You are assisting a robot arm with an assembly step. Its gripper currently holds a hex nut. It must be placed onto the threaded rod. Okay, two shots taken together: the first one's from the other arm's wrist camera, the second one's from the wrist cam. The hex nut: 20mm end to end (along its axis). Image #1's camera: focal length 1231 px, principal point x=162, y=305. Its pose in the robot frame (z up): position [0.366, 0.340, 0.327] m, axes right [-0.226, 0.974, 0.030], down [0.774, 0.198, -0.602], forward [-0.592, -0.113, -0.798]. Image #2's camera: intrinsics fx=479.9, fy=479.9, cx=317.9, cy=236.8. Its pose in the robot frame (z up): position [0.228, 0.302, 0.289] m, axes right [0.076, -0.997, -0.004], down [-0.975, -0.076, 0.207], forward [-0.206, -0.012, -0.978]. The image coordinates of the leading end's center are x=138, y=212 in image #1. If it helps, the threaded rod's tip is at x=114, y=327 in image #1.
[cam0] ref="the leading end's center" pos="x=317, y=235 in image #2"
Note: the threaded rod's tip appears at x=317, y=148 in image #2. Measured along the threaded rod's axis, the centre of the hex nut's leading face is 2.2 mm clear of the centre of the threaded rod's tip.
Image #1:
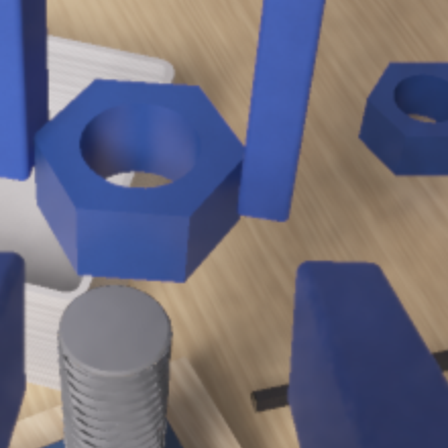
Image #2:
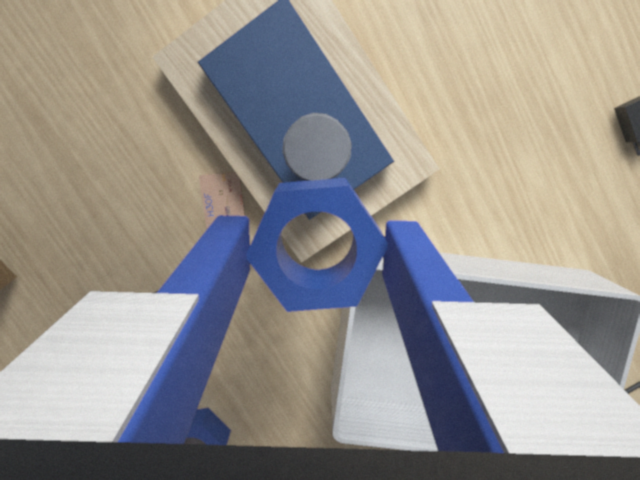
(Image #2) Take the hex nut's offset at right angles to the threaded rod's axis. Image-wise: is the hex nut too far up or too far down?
Too far down

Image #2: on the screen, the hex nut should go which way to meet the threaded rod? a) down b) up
b

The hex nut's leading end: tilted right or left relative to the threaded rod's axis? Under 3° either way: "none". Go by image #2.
none

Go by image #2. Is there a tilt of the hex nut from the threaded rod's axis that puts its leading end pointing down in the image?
No

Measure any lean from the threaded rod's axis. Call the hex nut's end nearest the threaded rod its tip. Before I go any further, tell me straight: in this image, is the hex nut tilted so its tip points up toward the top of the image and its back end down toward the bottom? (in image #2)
Yes
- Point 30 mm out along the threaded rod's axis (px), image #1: x=114, y=232
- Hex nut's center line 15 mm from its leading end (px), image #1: x=139, y=163
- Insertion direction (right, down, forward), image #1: [-0.03, 0.60, 0.80]
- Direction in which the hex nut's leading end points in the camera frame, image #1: [-0.04, 0.63, 0.78]
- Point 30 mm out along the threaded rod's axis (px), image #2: x=316, y=151
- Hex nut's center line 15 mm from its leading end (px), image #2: x=316, y=246
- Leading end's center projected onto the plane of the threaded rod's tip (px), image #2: x=317, y=234
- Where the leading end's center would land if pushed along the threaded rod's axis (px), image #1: x=138, y=219

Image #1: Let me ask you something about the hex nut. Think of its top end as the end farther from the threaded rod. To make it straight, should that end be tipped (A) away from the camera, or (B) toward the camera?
B
